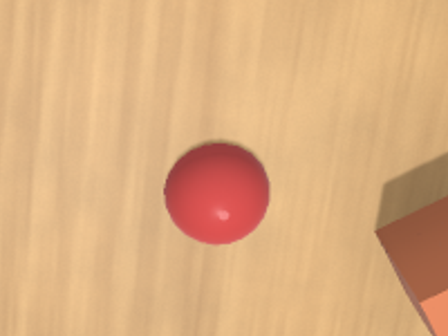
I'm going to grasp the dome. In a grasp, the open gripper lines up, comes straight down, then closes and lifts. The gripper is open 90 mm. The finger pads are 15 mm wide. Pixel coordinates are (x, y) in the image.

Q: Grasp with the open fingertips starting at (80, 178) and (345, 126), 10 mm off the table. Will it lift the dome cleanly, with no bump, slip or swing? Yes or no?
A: No
